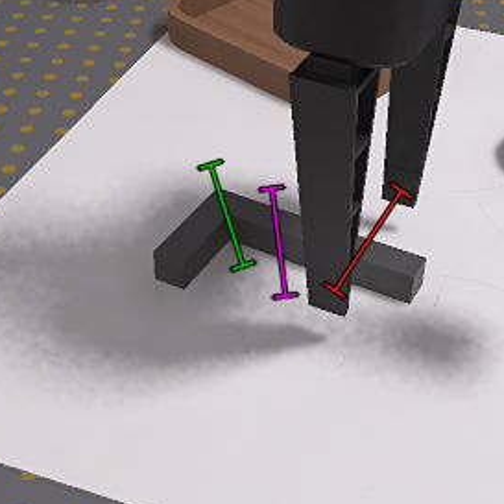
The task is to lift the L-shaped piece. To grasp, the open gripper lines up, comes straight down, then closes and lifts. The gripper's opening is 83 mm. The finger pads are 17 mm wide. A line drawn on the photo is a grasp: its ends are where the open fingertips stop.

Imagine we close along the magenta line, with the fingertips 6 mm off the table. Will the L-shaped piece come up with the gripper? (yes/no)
yes
